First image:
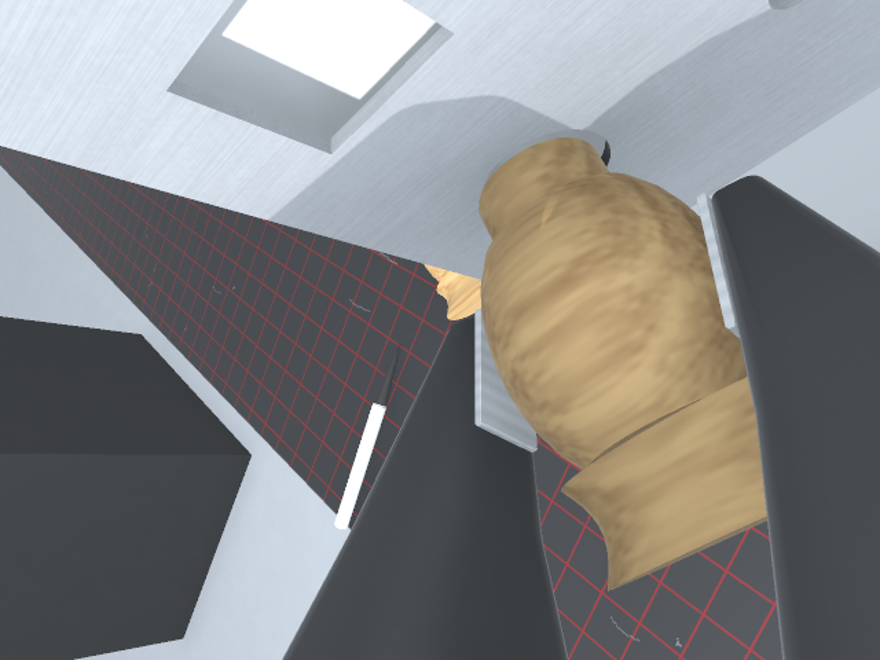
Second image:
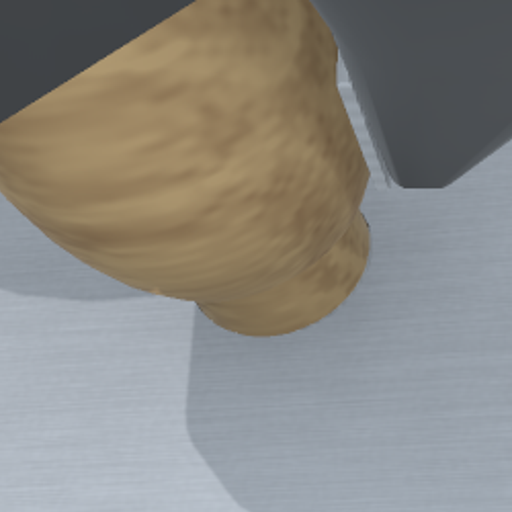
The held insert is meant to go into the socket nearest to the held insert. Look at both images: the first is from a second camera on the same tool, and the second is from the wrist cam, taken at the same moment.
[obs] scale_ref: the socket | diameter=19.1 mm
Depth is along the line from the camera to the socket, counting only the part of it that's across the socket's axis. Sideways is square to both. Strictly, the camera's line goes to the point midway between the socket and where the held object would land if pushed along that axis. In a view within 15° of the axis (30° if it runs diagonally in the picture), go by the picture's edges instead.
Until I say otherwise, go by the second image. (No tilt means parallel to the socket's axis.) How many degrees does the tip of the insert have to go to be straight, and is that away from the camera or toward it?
6°, away from the camera
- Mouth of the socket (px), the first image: (546, 175)
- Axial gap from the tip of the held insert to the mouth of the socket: 1 mm
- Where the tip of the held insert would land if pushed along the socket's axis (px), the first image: (533, 176)
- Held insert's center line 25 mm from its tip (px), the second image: (159, 60)
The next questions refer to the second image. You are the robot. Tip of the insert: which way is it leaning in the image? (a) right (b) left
a
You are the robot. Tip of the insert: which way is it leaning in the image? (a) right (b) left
a
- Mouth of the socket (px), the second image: (280, 258)
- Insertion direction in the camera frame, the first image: [-0.27, -0.88, 0.40]
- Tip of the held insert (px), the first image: (536, 182)
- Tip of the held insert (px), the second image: (285, 266)
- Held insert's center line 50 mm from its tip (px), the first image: (721, 513)
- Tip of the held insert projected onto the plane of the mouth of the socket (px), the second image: (288, 272)
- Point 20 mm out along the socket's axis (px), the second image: (203, 111)
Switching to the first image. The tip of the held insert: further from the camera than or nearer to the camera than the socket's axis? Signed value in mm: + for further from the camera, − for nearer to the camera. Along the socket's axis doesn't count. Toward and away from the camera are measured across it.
-1
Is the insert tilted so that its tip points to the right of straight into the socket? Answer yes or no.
no
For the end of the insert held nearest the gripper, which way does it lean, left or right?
right
